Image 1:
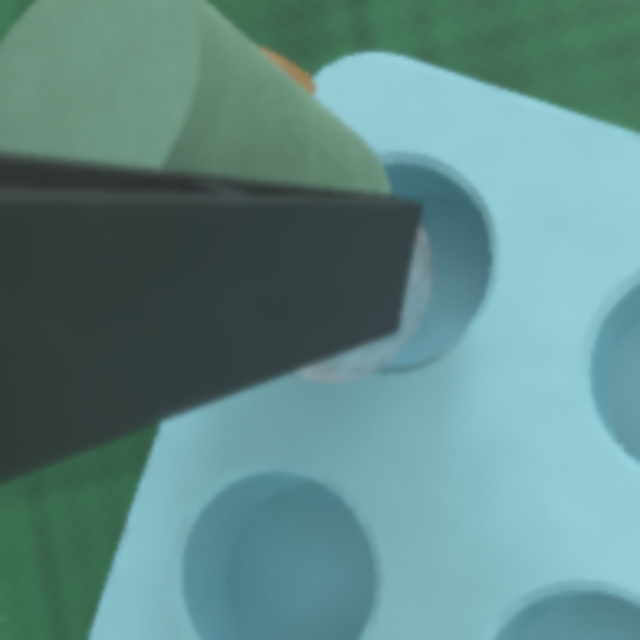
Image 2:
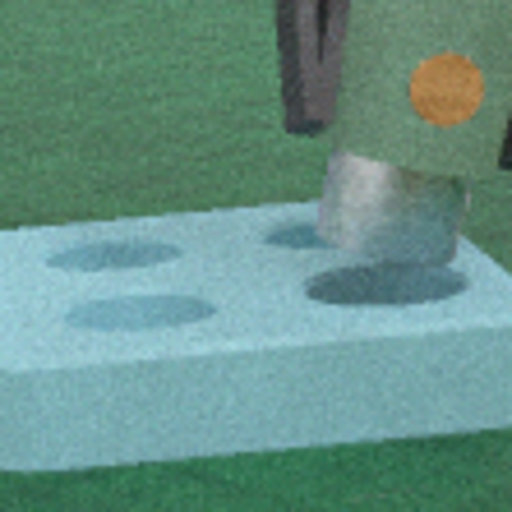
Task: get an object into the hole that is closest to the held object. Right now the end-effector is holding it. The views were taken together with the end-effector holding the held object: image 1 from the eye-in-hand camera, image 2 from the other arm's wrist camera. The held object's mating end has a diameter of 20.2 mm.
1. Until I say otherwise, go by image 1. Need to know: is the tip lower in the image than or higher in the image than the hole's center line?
Lower
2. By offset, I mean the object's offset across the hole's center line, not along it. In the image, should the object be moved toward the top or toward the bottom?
Top
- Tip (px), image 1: (351, 289)
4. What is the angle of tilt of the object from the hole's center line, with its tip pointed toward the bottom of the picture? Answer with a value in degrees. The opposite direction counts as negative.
+6
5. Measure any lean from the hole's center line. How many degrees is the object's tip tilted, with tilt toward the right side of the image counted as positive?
14°
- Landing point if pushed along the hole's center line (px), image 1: (363, 298)
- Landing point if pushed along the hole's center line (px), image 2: (384, 276)
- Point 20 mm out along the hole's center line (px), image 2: (378, 146)
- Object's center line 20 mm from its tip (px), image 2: (414, 112)
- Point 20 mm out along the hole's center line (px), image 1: (330, 207)
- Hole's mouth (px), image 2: (384, 284)
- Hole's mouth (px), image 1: (388, 261)
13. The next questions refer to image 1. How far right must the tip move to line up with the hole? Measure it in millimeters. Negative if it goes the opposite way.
+2.4
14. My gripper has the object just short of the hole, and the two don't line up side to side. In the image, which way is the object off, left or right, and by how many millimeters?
Left, 2.4 mm
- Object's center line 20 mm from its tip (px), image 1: (243, 217)
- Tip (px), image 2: (383, 247)
